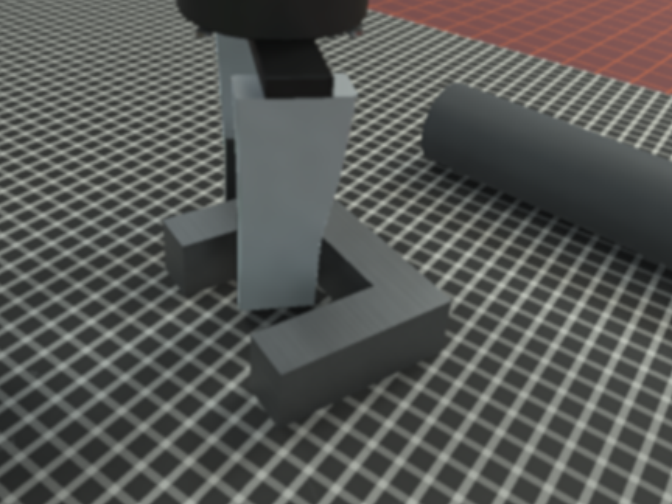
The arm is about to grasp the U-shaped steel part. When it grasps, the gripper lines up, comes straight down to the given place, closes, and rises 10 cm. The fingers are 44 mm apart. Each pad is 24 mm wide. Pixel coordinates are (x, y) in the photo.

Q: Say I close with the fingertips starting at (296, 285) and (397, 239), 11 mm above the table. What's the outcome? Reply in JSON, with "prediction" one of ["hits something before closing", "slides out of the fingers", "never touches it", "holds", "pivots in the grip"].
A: {"prediction": "holds"}
